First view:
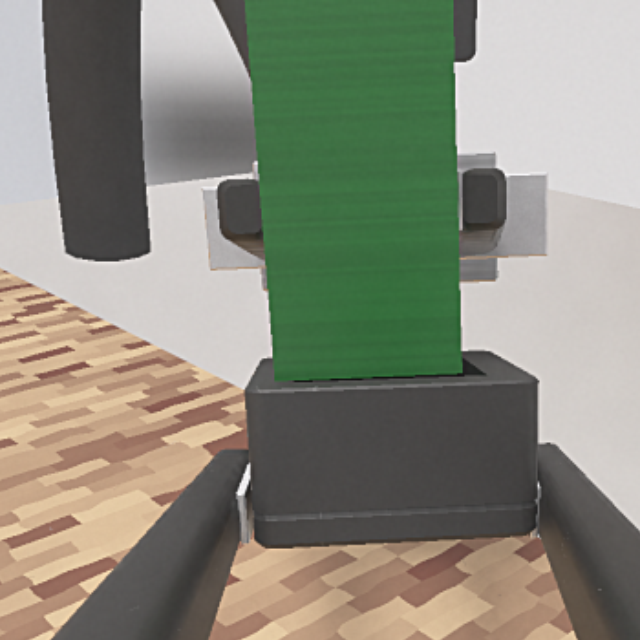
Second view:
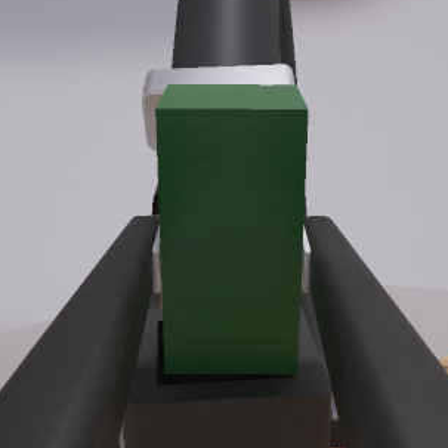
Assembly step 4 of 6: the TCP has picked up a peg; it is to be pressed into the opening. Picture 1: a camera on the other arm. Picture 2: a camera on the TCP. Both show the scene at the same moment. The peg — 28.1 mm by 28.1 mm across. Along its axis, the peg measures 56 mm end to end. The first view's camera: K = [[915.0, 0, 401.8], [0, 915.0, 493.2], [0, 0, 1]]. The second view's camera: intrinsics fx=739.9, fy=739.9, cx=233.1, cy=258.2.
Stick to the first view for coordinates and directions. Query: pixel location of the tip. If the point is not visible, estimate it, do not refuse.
[371, 365]
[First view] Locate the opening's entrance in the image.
[384, 367]
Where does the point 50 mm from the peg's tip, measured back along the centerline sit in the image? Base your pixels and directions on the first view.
[353, 32]
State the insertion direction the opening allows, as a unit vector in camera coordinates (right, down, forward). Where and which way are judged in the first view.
[0.02, 0.97, 0.26]
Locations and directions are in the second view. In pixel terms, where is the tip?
[231, 342]
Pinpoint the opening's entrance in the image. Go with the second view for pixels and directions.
[221, 347]
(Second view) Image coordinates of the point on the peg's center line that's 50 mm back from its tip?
[231, 126]
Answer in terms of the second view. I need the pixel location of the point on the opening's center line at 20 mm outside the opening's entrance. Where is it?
[219, 266]
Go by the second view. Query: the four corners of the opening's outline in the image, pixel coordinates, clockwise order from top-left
[157, 320], [276, 314], [295, 377], [156, 385]
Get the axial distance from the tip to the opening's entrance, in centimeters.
0.1 cm
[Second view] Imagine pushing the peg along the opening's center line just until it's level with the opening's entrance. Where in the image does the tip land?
[231, 344]
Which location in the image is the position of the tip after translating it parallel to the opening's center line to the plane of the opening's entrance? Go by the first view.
[371, 368]
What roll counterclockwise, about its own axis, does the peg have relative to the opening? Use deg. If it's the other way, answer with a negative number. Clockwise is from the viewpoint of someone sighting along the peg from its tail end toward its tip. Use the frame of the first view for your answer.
-4.7
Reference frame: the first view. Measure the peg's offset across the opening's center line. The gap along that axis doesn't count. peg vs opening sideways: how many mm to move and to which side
2 mm, right
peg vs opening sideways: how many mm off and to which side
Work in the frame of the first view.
2 mm, left
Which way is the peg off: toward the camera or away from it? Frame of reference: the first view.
Toward the camera, 1 mm.
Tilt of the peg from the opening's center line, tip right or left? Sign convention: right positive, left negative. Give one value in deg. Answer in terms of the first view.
+1.1
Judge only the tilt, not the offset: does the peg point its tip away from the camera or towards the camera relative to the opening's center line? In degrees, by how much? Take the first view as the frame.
Away, 0.4°
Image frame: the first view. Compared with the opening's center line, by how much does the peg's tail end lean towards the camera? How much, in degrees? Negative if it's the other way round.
+0.4
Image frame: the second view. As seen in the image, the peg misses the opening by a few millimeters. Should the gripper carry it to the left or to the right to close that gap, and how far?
To the left, 2 mm
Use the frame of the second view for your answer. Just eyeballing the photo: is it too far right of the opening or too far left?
It's too far right.
